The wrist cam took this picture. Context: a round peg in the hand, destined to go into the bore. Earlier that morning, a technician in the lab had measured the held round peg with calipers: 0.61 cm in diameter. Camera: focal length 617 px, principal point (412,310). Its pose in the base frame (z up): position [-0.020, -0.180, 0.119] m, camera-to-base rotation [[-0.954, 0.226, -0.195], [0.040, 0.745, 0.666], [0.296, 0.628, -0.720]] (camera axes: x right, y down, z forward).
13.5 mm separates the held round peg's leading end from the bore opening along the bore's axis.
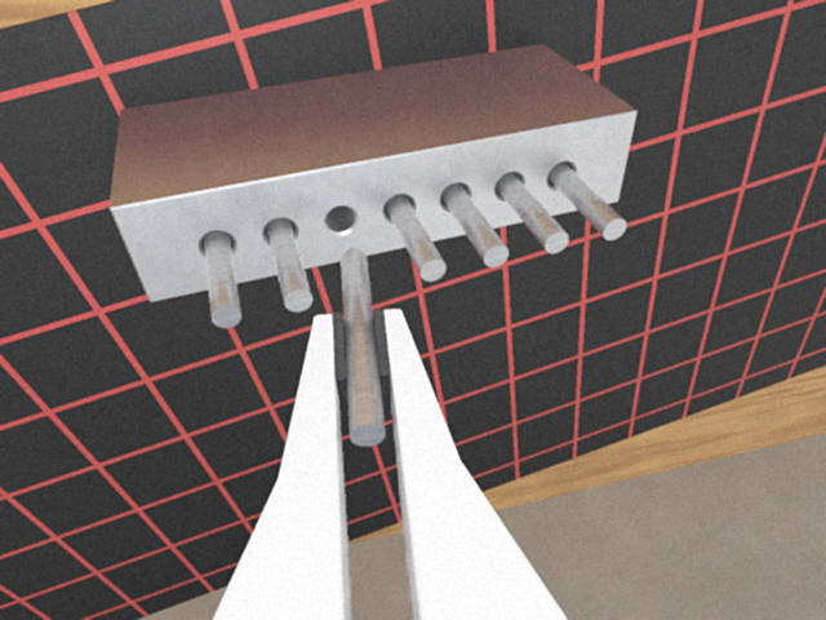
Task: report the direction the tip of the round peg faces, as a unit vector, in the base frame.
[-0.18, 0.00, -0.98]
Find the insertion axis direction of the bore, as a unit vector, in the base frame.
[0.00, 0.00, -1.00]
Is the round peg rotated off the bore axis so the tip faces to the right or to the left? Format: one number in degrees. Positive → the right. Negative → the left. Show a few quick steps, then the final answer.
Tip at (353,250)
50 mm back along its center line: (366,417)
If it were straight, that would be at (416,408)
The difference has a component of 50.1 px to the left
At about 5.68 px/mm, that's 50.1 / 5.68 = 8.8 mm
Its tail end leans asin(8.8 / 50) = 10° that way, so its tip points to the right
Final answer: 10
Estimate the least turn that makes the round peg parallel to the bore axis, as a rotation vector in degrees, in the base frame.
[0, -10, 0]
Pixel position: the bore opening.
(341,220)
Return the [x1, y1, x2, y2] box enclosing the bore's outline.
[326, 207, 356, 233]
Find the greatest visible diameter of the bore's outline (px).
30
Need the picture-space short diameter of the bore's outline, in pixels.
25
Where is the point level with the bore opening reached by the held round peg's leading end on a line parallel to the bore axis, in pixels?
(341,220)
